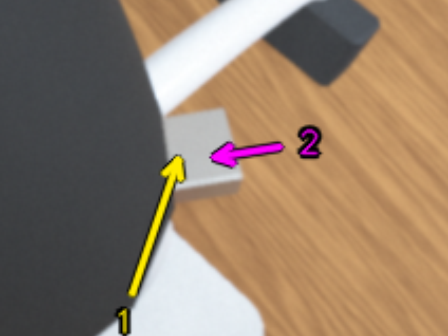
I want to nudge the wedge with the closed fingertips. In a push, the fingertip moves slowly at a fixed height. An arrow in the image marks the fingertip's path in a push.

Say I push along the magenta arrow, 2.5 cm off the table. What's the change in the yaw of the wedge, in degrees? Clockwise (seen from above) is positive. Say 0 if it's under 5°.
0
